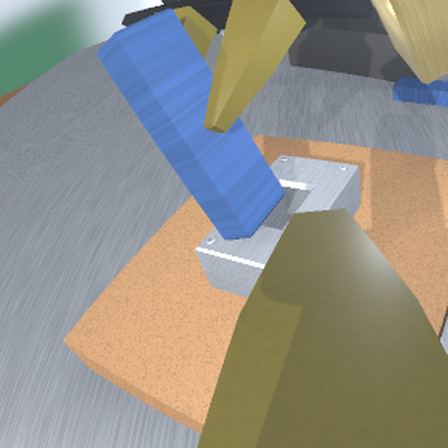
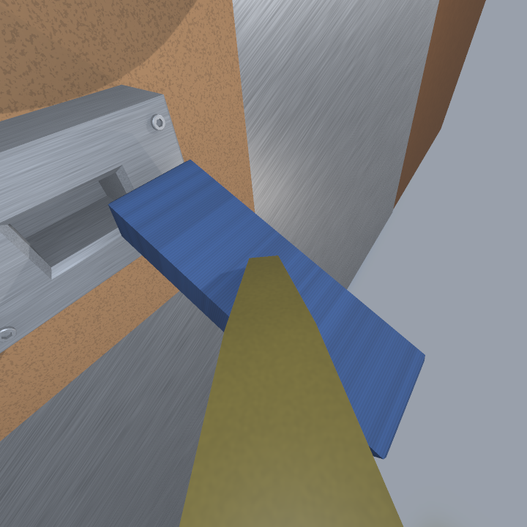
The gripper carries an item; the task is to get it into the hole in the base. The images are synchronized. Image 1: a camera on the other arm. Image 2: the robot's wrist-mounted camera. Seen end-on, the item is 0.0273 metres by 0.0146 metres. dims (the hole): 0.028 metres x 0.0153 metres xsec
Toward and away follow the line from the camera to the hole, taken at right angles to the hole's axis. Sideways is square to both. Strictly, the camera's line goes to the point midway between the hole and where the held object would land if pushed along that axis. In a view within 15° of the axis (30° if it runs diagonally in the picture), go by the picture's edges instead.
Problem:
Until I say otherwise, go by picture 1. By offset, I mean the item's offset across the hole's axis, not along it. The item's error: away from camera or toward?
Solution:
Toward the camera.

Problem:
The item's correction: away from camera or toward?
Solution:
Away from the camera.

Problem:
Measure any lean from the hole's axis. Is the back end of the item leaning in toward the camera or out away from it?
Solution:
away

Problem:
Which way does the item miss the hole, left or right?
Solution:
left

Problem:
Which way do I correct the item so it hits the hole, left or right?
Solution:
right

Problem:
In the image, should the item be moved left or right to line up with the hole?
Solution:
Right

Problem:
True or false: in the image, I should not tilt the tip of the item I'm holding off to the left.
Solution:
False

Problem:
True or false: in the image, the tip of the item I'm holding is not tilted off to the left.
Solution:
True
